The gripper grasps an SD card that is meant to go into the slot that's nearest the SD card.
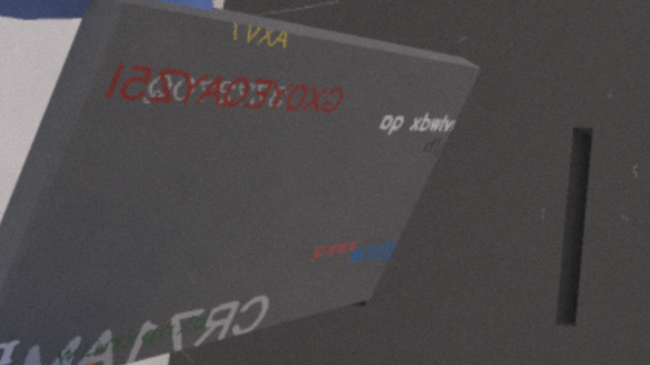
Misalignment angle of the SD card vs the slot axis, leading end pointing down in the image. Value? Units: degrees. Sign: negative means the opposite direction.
-9
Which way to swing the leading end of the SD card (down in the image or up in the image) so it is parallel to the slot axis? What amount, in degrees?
down, 9°
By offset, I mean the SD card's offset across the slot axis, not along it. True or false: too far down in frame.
False
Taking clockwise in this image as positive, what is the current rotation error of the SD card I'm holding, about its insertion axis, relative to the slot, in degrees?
+27°
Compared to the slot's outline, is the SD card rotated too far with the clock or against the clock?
with
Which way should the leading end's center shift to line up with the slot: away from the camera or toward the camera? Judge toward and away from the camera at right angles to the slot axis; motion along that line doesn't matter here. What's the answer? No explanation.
toward
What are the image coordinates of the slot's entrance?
(574, 224)
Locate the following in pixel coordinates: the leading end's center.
(416, 180)
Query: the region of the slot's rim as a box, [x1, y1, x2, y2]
[555, 127, 593, 326]
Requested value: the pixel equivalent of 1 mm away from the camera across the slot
7.4
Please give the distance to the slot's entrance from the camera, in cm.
9.9 cm
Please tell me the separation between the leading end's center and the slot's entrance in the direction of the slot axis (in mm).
28.2 mm
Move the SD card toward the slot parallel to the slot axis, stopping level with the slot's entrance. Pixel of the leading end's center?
(555, 206)
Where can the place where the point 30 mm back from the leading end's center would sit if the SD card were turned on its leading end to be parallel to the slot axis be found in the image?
(72, 116)
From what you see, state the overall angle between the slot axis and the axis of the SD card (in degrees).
9°
